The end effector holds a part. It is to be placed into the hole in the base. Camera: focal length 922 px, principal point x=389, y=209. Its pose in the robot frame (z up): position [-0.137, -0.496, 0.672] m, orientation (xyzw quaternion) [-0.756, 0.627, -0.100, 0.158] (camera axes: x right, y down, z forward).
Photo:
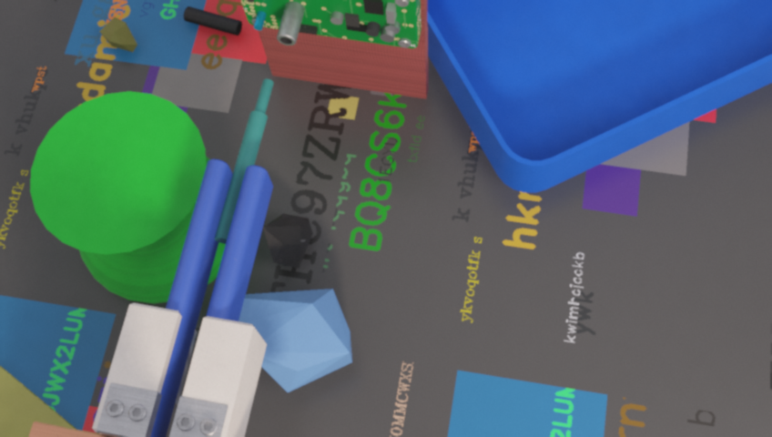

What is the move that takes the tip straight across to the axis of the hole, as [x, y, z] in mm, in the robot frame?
[0.0, -2.4, -0.6]
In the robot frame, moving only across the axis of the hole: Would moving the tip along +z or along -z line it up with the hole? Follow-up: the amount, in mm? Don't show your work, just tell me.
-z, 1 mm
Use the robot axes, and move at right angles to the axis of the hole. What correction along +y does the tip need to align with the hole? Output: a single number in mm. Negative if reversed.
-2
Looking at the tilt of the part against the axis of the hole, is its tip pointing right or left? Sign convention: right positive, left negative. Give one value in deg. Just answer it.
0.4
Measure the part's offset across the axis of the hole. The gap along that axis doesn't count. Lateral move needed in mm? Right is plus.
3 mm
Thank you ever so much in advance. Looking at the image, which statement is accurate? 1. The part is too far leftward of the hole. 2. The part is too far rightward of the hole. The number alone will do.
1
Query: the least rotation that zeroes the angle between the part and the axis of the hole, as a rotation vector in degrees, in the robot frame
[0, 0, 0]
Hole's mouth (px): x=286, y=40
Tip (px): x=268, y=81
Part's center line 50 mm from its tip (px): x=236, y=193
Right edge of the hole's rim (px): x=292, y=42
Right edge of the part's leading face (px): x=273, y=83
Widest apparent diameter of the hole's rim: 12 px
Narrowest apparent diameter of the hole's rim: 6 px
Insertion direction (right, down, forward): [0.19, -0.92, 0.35]
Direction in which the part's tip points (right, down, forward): [0.20, -0.92, 0.35]
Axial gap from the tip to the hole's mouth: 20 mm
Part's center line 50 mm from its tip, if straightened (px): x=237, y=194
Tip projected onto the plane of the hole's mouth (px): x=280, y=39
